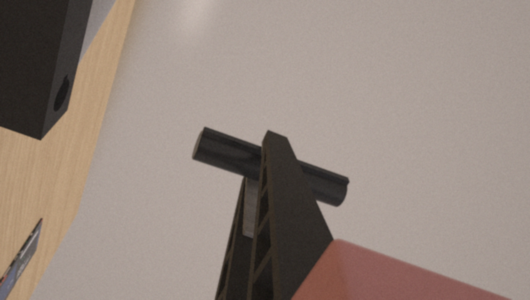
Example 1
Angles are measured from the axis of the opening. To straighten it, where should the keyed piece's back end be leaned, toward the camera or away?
It should be leaned toward the camera.
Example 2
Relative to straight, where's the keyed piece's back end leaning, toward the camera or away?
It's leaning away from the camera.
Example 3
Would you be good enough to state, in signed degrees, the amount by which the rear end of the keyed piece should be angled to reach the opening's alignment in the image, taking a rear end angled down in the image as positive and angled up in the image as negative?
+2°
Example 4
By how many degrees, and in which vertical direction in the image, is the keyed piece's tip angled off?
2° down
